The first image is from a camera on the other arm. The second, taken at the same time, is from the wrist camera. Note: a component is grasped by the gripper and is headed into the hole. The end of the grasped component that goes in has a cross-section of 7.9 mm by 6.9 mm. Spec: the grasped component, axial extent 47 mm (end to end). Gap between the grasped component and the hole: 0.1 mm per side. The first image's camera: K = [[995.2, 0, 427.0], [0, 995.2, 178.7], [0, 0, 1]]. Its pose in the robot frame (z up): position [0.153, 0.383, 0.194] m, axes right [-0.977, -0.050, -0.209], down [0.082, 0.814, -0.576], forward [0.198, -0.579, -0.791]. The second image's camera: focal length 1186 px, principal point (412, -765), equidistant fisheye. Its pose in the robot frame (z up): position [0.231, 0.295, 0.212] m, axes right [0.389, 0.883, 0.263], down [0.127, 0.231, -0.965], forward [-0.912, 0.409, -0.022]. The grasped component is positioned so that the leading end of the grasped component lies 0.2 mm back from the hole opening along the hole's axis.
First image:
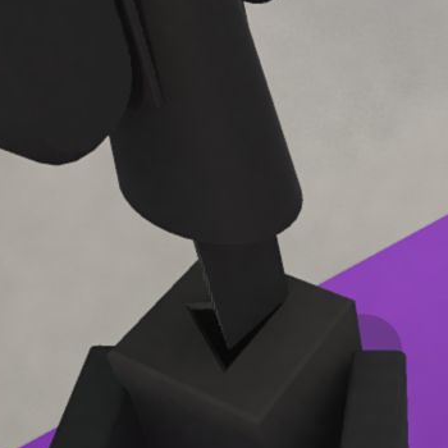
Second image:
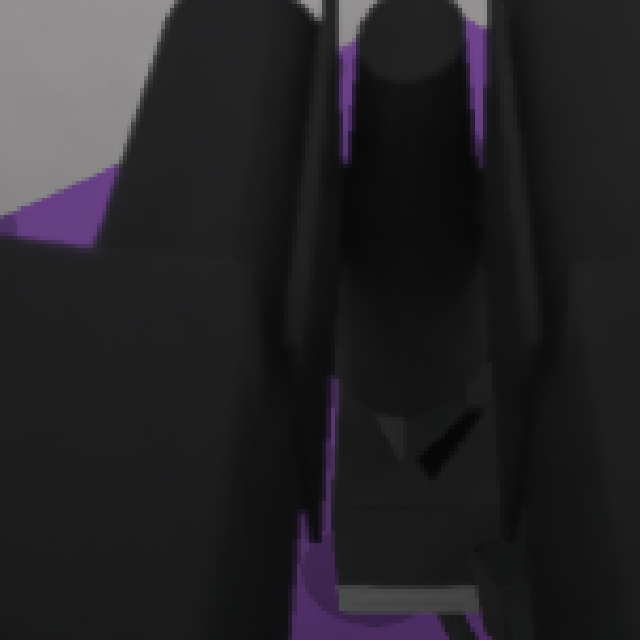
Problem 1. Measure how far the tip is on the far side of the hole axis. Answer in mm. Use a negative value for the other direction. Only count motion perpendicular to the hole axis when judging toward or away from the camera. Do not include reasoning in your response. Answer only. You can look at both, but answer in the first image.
0.9
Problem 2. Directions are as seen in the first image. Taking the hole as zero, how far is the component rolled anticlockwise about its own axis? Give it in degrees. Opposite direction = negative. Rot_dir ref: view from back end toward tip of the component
-8
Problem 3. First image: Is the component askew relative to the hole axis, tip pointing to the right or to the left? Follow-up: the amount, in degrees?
0°
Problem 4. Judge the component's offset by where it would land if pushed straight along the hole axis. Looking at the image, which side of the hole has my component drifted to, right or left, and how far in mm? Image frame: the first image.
Right, 1.1 mm
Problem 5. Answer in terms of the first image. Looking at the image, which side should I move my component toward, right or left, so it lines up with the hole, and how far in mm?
Left, 1.1 mm
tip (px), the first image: (242, 312)
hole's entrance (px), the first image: (232, 323)
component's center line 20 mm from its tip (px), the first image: (197, 144)
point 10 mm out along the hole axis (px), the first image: (210, 246)
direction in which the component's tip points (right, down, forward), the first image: [0.05, 0.75, 0.66]
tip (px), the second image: (412, 429)
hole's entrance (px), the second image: (430, 431)
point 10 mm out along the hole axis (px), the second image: (431, 370)
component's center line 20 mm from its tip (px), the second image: (412, 297)
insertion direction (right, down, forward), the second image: [0.00, 1.00, -0.01]
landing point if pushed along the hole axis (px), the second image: (412, 430)
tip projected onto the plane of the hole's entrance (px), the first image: (242, 313)
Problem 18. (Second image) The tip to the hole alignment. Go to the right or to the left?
right
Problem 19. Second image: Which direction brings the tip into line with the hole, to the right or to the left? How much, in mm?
right, 1.4 mm
